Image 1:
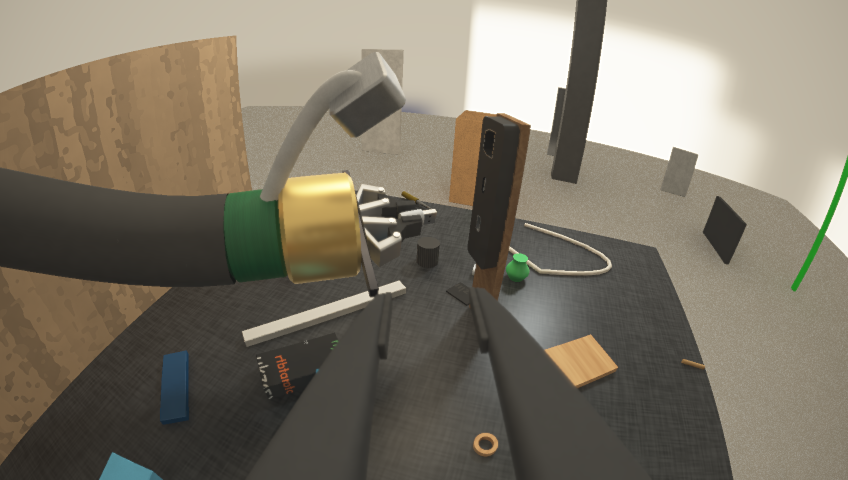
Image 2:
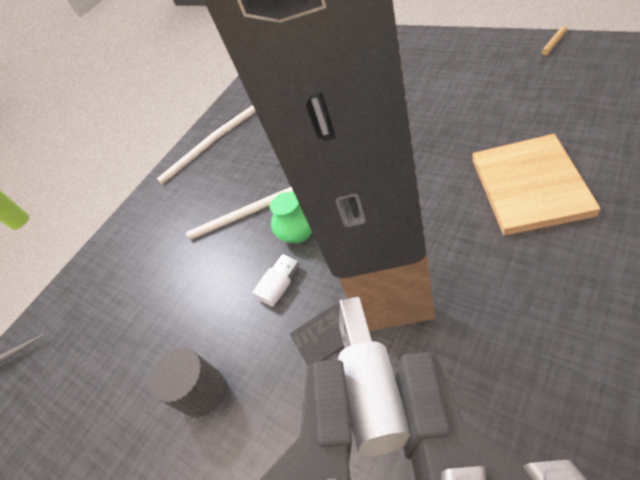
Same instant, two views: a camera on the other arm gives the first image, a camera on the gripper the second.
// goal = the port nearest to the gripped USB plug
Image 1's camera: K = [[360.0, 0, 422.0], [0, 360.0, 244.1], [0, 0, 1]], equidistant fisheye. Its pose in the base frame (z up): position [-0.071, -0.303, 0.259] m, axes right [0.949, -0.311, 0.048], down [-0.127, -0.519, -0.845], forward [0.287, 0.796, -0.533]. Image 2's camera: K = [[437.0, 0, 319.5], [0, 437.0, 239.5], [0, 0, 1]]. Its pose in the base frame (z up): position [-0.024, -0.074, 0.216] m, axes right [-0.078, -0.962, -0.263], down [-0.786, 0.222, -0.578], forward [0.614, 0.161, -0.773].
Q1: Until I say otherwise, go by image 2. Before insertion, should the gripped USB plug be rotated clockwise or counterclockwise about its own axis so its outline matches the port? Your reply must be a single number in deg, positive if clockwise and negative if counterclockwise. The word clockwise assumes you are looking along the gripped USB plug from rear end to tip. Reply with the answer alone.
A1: -14.3
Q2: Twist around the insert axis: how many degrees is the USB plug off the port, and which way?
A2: 14.3°, clockwise
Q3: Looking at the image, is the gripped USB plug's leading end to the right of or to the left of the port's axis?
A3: left
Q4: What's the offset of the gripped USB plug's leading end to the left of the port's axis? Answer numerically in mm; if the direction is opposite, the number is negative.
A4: 4.6
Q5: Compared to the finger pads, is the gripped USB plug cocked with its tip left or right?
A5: left
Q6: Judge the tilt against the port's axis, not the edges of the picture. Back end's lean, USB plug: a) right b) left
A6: a
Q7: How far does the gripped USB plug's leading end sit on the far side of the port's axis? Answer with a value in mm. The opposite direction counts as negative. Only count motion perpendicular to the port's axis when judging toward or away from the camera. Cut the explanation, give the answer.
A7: -9.7
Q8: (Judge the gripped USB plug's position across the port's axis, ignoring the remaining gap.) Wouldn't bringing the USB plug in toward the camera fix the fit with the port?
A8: No
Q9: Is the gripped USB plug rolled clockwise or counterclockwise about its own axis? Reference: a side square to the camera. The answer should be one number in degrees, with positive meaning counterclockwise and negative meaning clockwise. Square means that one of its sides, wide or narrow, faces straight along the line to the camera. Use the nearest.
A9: -9.0
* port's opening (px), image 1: (478, 223)
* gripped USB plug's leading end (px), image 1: (434, 215)
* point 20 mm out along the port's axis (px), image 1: (457, 226)
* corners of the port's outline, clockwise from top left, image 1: (477, 215), (480, 218), (478, 231), (476, 228)
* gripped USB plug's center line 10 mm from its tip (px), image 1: (423, 217)
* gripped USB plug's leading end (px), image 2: (348, 311)
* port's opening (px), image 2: (350, 211)
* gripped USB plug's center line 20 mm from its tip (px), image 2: (370, 392)
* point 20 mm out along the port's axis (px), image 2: (359, 263)
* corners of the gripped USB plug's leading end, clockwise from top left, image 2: (339, 299), (359, 296), (356, 321), (339, 324)
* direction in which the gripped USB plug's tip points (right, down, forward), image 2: [-0.18, -0.76, 0.62]
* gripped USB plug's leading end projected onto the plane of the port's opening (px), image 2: (332, 192)
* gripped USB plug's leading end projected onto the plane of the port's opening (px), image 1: (478, 211)
